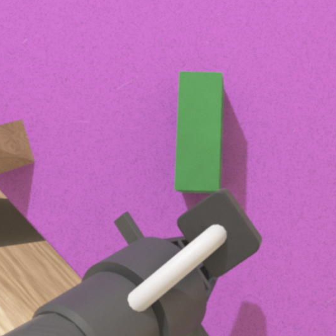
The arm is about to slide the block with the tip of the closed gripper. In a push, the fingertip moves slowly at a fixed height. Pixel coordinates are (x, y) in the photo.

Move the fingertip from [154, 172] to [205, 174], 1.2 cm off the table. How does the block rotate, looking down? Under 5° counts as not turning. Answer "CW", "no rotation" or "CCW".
CCW

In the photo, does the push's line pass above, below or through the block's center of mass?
Below it

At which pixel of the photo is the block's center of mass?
[201, 135]

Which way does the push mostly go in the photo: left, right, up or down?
right
